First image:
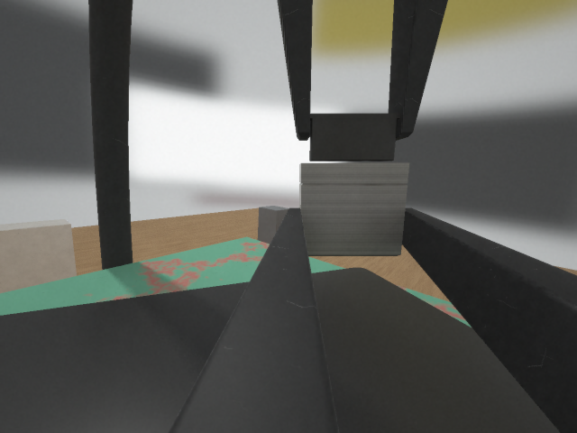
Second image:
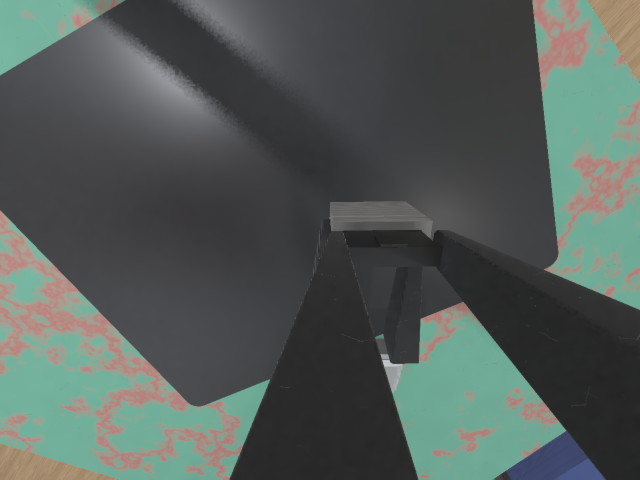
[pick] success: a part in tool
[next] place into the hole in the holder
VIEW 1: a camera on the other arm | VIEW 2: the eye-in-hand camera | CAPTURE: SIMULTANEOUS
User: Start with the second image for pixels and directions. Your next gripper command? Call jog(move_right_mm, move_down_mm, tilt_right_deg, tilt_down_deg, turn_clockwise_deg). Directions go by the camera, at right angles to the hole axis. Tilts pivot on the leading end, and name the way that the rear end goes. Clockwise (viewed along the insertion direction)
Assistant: jog(0.0, 0.0, 0, 0, 0)
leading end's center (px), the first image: (350, 161)
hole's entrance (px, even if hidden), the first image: (350, 163)
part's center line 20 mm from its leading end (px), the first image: (352, 116)
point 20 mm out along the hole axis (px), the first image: (352, 119)
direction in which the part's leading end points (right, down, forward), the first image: [0.00, 0.98, 0.18]
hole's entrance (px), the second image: (381, 238)
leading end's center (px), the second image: (381, 239)
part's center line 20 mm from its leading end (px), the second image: (392, 256)
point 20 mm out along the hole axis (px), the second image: (391, 255)
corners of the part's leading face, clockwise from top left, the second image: (342, 231), (422, 231), (420, 247), (342, 247)
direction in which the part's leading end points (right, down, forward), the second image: [0.00, -0.36, 0.93]
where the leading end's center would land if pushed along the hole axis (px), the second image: (381, 238)
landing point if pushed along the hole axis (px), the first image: (350, 163)
